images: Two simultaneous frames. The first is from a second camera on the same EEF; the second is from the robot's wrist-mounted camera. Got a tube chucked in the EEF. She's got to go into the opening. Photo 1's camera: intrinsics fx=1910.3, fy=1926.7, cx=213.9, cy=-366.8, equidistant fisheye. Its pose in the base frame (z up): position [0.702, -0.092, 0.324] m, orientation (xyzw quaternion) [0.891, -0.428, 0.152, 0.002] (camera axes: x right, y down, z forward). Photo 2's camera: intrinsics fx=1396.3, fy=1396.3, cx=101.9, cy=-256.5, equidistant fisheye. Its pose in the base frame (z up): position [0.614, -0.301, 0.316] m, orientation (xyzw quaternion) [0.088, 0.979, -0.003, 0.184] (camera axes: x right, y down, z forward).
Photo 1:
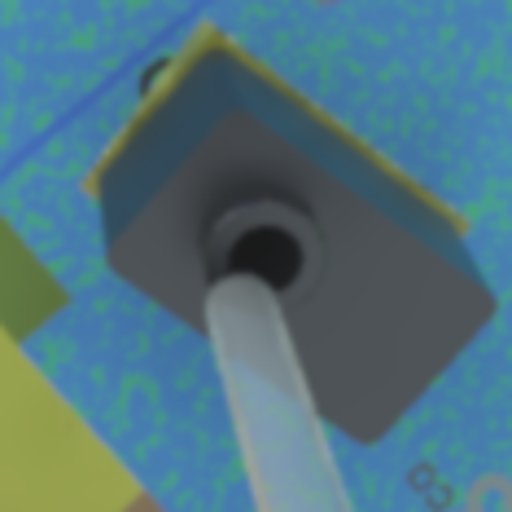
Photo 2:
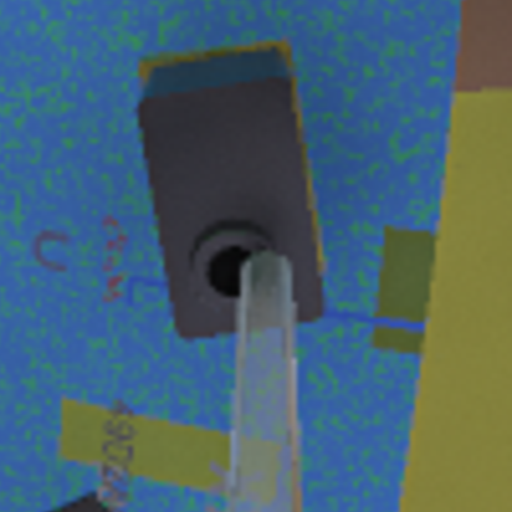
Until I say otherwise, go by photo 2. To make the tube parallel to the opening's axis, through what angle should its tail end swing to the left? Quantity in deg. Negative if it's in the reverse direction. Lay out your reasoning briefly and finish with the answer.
Tip at [266, 275]
50 mm back along its center line: [265, 371]
If it were straight, that would be at [271, 371]
The difference has a component of 5.5 px to the left
At about 5.67 px/mm, that's 5.5 / 5.67 = 1.0 mm
Its tail end leans asin(1.0 / 50) = 1° that way, so its tip points to the right
So: -1

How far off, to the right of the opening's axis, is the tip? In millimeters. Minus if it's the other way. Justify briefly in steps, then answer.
Tip at [266, 275], opening at [233, 272]
Gap along the axis ≈ 5.2 mm
Pushed straight in, it lands at [265, 266]
Its miss has a component of 32.2 px to the right
Scale that way ≈ 4.67 px/mm
Offset = 32.2 / 4.67 = 6.9 mm
So: 6.9

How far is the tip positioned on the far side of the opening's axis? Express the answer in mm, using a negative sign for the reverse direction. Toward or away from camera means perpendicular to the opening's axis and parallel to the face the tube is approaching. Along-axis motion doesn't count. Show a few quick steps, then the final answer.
Photo 2: tip at [266, 275], opening at [233, 272]
Photo 1: tip at [240, 307], opening at [265, 260]
Let g be the gap along the axis, d the offset away from photo 2's camera, and s the offset to the right in photo 2
s ≈ 6.9 mm
In photo 2 it looks 0.6 mm out along the axis: 0.35 g + 0.94 d - 0.03 s = 0.6
In photo 1 it looks 5.8 mm out along the axis: 0.42 g - 0.81 d + 0.4 s = 5.8
Solving: g = 5.2 mm, d = -1.1 mm
So: -1.1
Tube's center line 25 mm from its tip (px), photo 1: [263, 379]
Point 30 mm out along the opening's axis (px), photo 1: [292, 345]
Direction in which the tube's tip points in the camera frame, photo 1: [-0.11, -0.07, 0.99]
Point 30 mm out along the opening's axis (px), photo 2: [233, 324]
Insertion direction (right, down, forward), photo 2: [0.09, 0.02, 1.00]
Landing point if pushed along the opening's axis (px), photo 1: [236, 293]
